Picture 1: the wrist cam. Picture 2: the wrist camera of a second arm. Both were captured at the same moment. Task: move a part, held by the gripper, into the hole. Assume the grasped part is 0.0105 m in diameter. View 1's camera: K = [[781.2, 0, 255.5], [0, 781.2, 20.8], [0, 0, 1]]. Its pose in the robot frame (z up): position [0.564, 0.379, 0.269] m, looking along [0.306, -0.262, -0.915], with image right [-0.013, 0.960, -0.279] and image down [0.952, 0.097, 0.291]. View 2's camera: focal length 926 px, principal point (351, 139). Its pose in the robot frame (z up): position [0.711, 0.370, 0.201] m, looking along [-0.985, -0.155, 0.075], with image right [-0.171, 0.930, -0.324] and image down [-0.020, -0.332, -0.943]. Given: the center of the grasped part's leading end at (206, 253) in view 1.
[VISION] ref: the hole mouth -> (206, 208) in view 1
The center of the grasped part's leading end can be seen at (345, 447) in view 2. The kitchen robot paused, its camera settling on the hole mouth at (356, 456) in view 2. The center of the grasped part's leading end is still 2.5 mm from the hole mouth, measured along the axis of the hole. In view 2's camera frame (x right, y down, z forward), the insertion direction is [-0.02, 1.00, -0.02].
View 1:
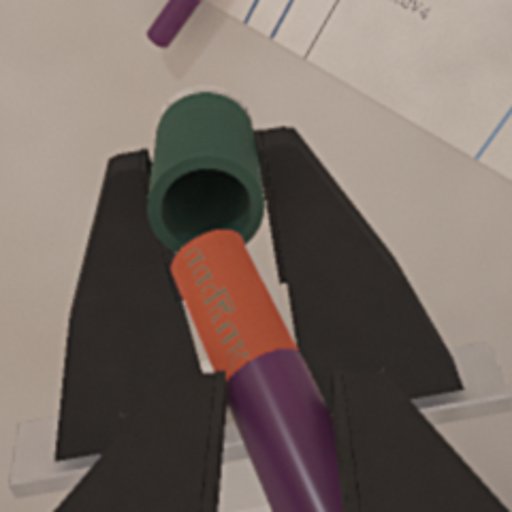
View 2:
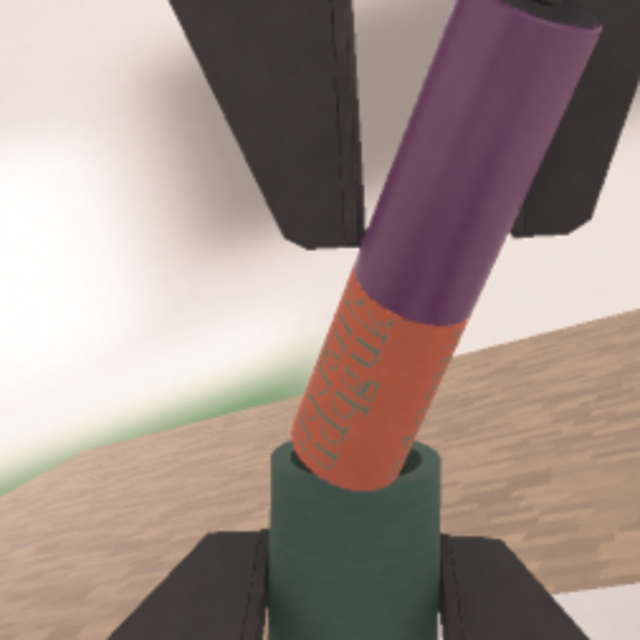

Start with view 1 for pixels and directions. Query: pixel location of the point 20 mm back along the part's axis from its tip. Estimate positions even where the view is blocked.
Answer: (267, 387)
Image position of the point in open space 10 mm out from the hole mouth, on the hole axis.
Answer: (207, 251)
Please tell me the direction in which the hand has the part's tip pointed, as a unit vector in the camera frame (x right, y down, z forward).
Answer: [-0.41, -0.60, 0.68]
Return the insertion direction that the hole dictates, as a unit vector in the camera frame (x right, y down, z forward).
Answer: [-0.07, -0.31, 0.95]
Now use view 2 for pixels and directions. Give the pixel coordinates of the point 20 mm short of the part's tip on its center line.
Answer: (420, 268)
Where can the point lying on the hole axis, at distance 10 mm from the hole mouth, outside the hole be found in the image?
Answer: (358, 352)
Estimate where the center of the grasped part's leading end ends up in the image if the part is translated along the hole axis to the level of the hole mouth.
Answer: (345, 475)
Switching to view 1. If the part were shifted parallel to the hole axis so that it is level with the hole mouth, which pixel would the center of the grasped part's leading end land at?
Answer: (206, 242)
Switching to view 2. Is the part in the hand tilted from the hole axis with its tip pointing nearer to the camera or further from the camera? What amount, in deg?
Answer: 26 degrees further
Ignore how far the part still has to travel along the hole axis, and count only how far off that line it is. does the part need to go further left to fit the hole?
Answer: no
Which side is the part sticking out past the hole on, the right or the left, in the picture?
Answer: left
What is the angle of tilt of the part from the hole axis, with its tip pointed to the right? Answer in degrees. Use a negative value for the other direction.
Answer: -17
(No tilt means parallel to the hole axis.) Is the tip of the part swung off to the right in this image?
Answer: No.
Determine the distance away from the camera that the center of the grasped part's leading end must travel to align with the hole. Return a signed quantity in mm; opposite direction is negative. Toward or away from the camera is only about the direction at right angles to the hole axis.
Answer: 5
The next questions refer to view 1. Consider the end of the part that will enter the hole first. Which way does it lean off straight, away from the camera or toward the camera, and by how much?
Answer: Toward the camera, 23°
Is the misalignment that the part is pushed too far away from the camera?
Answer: Yes
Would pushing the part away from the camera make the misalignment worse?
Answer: Yes
